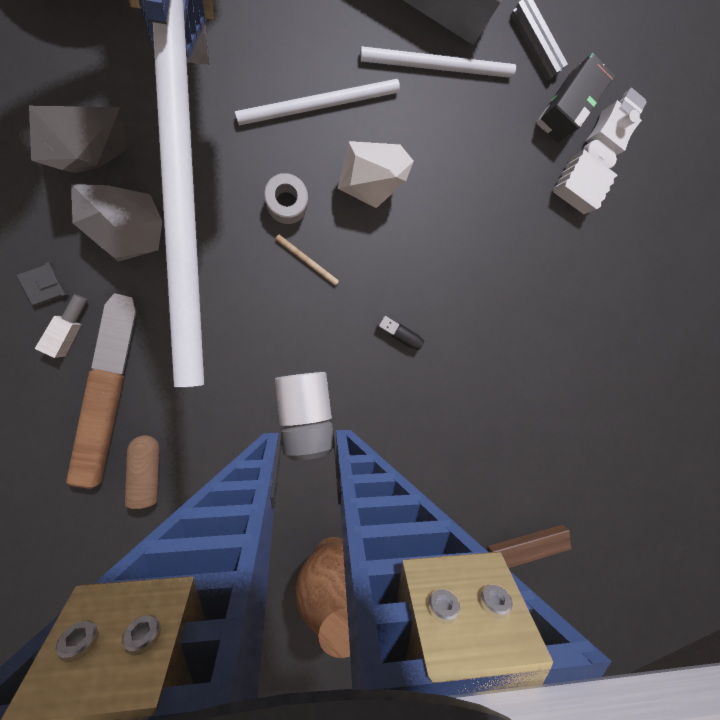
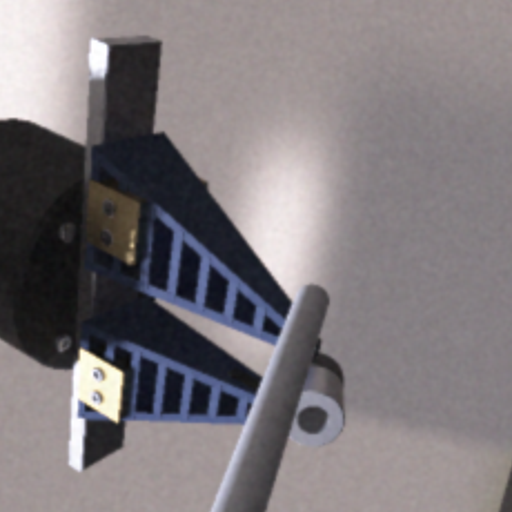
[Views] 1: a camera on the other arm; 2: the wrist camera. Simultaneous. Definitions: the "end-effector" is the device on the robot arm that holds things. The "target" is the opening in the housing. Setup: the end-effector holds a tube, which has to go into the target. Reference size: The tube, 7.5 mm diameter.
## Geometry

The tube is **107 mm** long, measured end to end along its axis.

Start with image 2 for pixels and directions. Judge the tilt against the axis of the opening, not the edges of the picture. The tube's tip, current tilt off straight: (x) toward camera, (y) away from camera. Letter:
x
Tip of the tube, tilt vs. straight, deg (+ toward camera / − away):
3°
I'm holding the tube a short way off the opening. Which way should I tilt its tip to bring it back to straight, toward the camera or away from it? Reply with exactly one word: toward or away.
away
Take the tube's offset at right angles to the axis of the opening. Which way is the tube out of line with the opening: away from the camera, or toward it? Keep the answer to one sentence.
It is out of line toward the camera.
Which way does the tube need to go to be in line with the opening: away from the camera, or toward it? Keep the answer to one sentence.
It needs to go away from the camera.
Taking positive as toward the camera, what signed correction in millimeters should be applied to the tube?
-31 mm
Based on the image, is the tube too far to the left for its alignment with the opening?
Yes
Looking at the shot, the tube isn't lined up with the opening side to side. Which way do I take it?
Right
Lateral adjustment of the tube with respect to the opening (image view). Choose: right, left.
Right
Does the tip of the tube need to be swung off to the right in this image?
No.
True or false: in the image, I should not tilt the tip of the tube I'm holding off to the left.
False
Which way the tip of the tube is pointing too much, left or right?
It points too much to the right.
